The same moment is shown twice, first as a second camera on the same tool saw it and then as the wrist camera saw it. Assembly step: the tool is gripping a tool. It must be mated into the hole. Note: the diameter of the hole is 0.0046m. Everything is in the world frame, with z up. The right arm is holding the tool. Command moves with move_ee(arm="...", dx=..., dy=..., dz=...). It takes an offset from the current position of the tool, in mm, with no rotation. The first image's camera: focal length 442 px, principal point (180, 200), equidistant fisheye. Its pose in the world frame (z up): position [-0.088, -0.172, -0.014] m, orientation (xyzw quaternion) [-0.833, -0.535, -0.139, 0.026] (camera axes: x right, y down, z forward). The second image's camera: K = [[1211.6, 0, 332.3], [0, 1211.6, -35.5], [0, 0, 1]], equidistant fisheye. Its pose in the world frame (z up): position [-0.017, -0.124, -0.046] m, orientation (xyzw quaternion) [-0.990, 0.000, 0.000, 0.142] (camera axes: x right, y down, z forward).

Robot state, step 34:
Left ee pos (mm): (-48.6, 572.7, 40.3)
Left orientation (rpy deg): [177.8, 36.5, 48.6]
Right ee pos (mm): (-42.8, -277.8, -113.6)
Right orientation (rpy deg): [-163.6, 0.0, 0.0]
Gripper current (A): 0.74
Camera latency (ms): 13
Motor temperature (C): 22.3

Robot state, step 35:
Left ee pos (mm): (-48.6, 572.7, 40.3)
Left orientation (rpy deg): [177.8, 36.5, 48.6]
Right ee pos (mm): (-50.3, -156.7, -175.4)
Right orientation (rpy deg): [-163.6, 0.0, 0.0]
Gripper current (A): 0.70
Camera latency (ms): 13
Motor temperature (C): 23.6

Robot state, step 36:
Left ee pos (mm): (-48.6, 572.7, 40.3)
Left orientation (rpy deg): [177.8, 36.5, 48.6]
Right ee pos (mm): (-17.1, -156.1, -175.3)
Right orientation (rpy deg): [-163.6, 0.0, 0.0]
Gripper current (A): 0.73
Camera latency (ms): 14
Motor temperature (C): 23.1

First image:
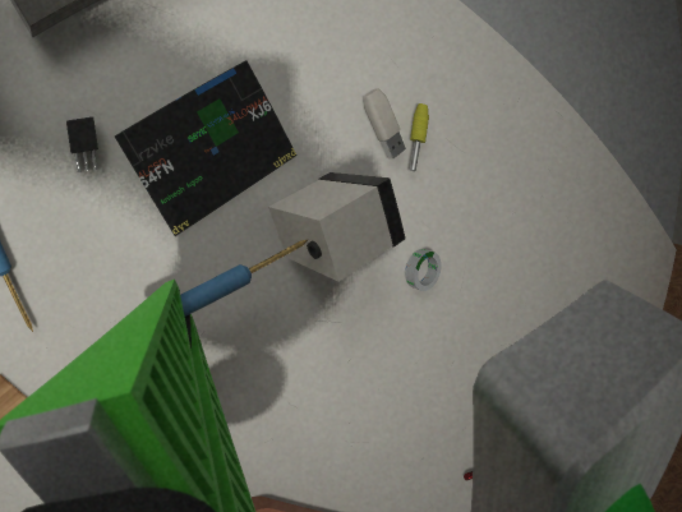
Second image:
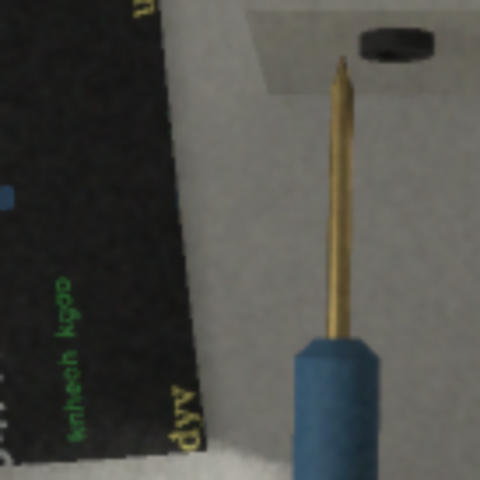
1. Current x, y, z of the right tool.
(-17.1, -156.1, -175.3)
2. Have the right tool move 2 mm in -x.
move_ee(arm="right", dx=-2.0, dy=0.0, dz=0.0)
